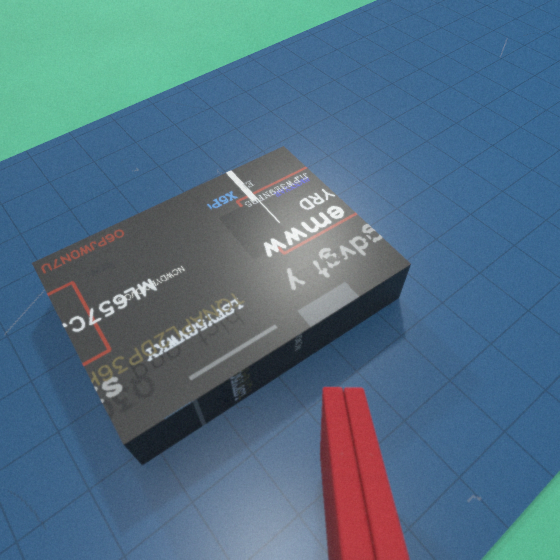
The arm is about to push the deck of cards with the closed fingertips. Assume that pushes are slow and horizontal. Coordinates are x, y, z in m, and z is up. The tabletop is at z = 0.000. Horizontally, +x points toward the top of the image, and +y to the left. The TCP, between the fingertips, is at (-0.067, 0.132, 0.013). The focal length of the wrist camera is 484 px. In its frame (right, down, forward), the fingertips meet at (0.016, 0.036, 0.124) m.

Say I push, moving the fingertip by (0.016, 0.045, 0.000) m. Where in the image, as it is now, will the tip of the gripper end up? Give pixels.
(173, 363)

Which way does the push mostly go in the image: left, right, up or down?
left

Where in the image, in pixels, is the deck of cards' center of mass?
(223, 281)

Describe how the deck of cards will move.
It slides, and turns clockwise by about 20° (seen from above).

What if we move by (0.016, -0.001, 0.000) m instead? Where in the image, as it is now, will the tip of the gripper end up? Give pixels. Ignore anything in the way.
(341, 364)

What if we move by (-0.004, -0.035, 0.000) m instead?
(479, 435)

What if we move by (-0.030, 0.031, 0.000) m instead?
(208, 553)
